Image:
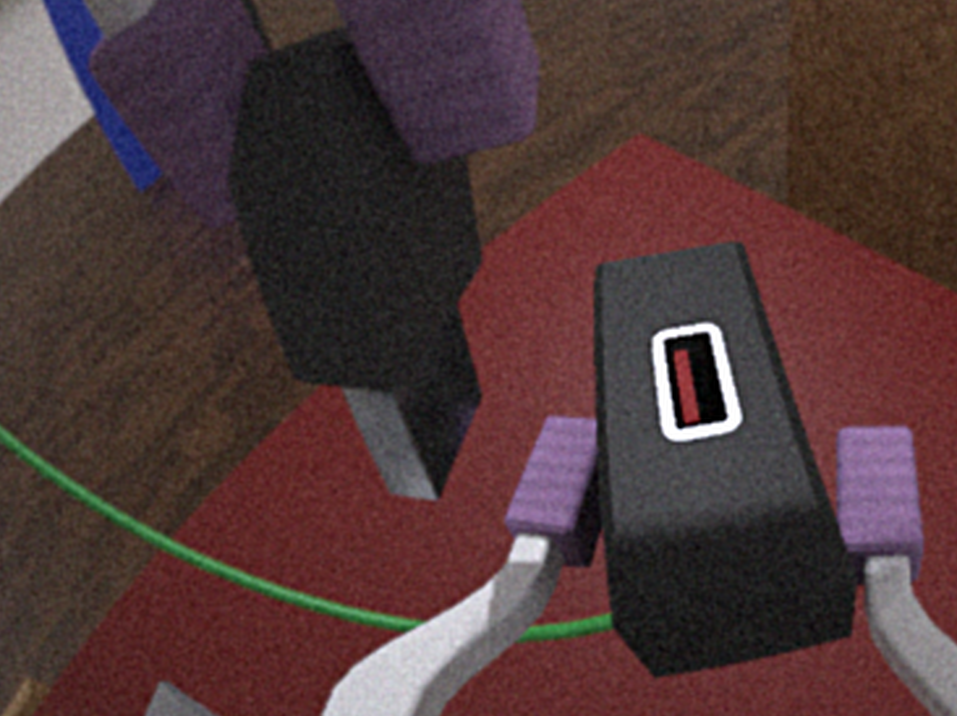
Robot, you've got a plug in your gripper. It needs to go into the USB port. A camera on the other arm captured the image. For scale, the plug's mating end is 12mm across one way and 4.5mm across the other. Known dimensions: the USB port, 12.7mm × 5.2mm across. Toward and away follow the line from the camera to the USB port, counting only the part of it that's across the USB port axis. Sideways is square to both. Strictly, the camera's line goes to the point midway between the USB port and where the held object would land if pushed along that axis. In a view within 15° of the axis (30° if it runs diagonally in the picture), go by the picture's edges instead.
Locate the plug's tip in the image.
(439, 442)
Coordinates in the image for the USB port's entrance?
(693, 377)
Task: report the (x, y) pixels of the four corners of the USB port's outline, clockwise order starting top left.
(661, 338), (710, 329), (731, 422), (674, 432)
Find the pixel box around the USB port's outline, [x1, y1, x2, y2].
[661, 329, 731, 432]
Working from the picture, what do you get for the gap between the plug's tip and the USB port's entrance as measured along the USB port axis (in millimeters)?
8.0 mm
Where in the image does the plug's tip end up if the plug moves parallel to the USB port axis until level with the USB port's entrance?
(476, 498)
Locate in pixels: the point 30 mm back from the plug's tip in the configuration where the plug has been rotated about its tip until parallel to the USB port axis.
(268, 83)
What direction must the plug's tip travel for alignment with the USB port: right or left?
right
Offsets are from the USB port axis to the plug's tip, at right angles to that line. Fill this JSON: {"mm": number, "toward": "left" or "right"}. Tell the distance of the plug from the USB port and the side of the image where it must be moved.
{"mm": 23.6, "toward": "right"}
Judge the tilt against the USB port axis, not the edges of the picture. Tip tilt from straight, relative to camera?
4.0° toward the camera.
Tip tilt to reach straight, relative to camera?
4.0° away from the camera.
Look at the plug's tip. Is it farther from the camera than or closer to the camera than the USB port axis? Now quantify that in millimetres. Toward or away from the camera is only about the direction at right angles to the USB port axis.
closer, 3.6 mm
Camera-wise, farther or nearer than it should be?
Nearer
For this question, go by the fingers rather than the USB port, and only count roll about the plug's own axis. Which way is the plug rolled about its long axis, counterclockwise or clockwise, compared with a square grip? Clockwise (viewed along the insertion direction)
clockwise
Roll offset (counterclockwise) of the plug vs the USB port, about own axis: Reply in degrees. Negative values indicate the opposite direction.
-9.9
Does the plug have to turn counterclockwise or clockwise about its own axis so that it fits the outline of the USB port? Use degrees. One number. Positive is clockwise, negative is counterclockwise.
-9.9
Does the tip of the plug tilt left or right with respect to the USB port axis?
left
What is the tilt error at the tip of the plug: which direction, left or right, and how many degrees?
Left, 8.4°
